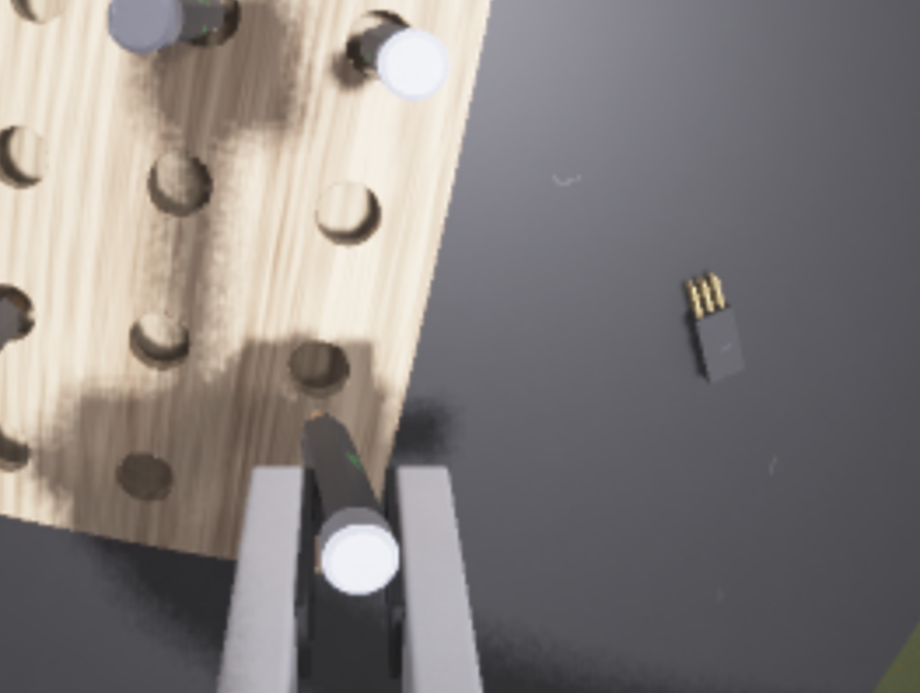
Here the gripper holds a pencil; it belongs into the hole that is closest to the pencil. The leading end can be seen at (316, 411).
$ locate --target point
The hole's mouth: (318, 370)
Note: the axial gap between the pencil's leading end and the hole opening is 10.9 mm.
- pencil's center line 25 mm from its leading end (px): (324, 439)
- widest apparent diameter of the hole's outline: 62 px
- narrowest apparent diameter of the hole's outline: 56 px
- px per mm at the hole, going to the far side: 3.8
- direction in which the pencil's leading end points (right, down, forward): [-0.11, -0.01, 0.99]
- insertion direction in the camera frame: [-0.04, -0.26, 0.97]
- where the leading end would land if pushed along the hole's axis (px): (316, 390)
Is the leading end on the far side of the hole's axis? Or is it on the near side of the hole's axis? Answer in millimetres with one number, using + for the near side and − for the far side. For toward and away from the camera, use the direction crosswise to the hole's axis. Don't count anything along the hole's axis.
-5.4
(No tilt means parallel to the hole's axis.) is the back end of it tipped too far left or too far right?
right
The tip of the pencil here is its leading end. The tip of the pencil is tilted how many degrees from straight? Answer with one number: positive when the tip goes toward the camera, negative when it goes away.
-14°
